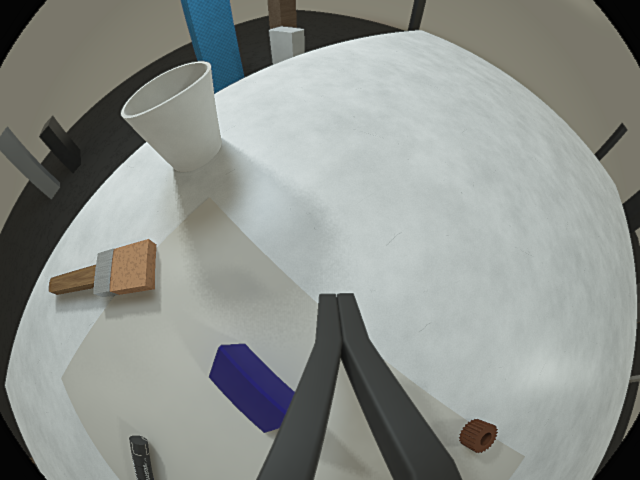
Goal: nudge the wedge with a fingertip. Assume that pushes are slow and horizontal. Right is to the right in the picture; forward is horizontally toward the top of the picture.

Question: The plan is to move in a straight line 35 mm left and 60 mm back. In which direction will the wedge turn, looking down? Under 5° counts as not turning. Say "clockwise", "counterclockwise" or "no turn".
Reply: clockwise

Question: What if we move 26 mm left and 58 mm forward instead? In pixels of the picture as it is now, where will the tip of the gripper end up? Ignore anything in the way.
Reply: [289, 204]

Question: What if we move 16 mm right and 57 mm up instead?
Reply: [412, 274]

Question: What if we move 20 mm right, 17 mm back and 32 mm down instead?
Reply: [362, 336]

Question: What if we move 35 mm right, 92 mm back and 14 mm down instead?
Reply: [393, 451]

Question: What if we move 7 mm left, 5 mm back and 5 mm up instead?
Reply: [323, 313]

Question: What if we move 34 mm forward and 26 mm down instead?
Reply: [331, 258]
